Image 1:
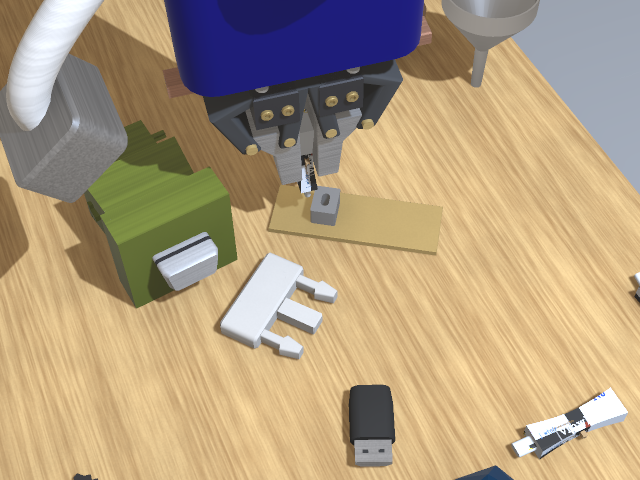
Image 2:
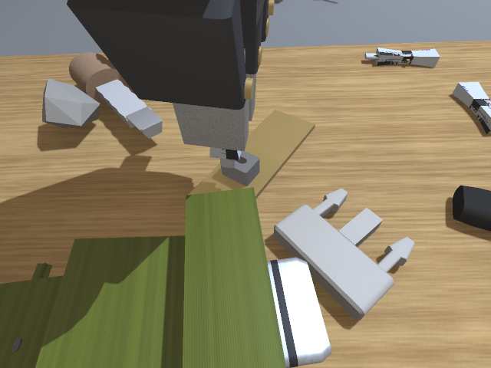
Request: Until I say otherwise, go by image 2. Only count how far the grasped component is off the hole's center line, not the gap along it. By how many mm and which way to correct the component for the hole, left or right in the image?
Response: 5 mm right

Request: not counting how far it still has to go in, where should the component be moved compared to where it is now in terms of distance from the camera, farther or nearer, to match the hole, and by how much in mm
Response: farther, 6 mm

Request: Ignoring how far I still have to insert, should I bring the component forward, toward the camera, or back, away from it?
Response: I should bring it back.

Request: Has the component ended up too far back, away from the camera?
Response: No

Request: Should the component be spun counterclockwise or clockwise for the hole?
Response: Clockwise

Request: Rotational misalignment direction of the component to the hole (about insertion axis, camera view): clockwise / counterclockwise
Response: counterclockwise

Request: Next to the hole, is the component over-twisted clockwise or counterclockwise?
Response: counterclockwise
